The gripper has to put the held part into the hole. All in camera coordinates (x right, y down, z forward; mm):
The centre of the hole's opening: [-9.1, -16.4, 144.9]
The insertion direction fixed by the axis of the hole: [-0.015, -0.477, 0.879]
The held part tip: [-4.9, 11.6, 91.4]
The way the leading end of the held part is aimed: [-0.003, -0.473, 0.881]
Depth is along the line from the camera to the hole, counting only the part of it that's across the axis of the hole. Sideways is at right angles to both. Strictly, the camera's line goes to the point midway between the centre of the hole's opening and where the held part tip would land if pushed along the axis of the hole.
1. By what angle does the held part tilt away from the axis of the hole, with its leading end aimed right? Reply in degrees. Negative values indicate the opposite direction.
1
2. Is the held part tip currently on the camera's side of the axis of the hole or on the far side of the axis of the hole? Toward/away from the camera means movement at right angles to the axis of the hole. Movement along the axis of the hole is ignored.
Camera's side
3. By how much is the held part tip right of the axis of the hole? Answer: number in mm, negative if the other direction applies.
3.1
